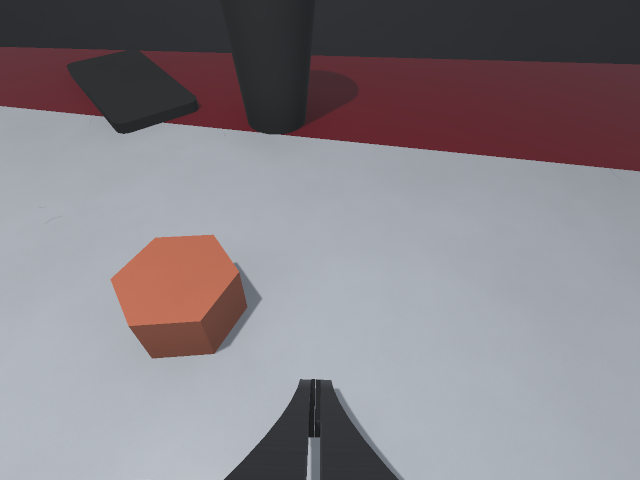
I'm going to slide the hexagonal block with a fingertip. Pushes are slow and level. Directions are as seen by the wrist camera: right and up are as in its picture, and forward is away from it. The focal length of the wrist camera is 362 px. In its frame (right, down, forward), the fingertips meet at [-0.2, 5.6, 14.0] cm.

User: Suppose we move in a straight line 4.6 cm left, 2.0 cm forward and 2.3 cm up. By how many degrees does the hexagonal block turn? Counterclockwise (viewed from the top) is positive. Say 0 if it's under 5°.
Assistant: 0
